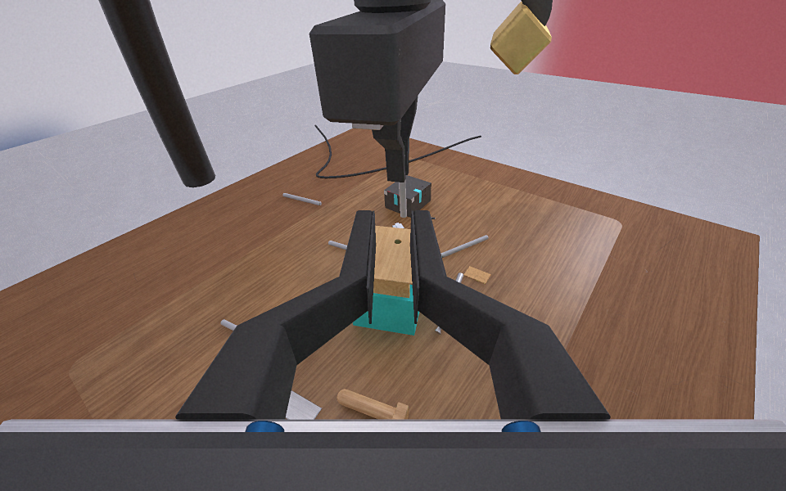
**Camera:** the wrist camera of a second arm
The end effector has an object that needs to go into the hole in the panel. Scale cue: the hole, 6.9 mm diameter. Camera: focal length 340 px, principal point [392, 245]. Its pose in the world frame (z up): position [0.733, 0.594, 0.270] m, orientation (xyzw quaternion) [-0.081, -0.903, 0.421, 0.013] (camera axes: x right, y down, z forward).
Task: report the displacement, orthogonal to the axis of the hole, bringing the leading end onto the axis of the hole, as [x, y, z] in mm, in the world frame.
[5.9, -2.6, 0.0]
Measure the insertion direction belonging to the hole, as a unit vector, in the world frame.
[0.00, 0.00, -1.00]
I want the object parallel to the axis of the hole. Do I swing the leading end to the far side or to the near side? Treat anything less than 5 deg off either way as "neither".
neither
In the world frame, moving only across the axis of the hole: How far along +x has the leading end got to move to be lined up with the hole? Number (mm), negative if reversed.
5.9
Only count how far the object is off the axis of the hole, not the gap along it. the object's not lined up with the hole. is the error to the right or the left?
to the right
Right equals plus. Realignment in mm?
-6.2 mm
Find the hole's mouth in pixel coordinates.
[397, 241]
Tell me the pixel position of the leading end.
[403, 216]
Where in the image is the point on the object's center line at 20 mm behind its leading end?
[402, 197]
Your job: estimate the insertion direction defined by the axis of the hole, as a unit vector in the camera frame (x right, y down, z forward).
[0.05, 0.76, 0.65]
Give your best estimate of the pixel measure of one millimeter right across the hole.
1.1
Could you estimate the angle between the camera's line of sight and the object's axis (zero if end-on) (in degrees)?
52
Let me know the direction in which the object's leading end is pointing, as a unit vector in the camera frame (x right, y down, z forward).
[0.06, 0.73, 0.68]
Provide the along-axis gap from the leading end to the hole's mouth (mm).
29.7
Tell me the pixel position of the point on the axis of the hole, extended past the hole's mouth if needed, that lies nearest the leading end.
[396, 215]
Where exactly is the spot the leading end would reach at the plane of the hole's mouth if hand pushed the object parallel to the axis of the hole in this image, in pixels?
[404, 242]
